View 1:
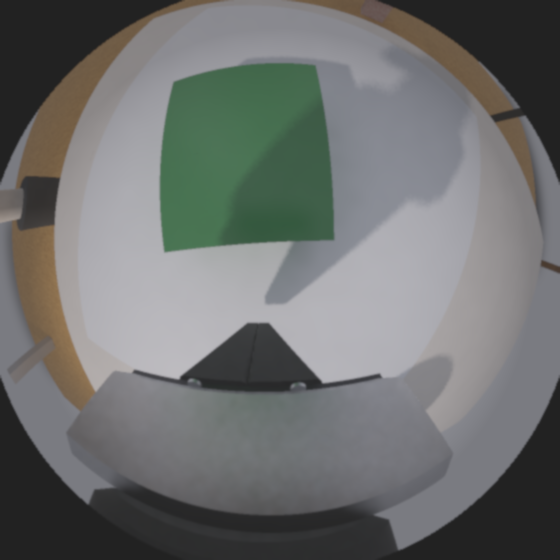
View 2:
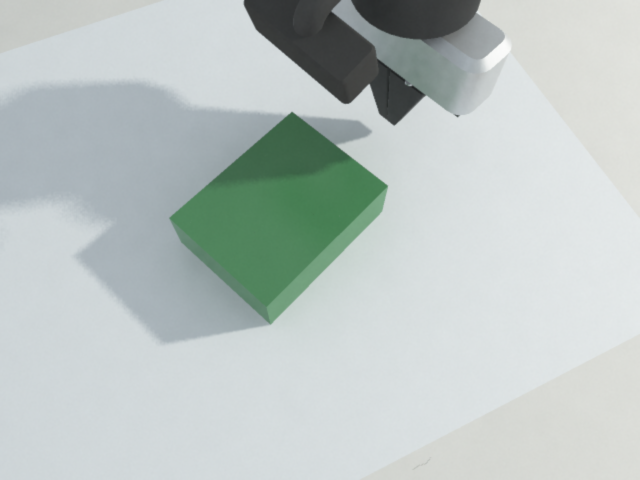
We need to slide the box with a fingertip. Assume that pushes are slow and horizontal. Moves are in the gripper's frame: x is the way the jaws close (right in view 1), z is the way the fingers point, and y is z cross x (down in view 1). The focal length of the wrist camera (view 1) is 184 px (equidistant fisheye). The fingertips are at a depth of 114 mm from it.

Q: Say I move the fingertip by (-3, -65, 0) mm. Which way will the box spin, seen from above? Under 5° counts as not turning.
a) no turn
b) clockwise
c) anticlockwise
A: a

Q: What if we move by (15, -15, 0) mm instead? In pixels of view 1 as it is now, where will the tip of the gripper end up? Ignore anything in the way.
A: (282, 304)

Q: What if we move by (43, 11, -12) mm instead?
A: (327, 347)
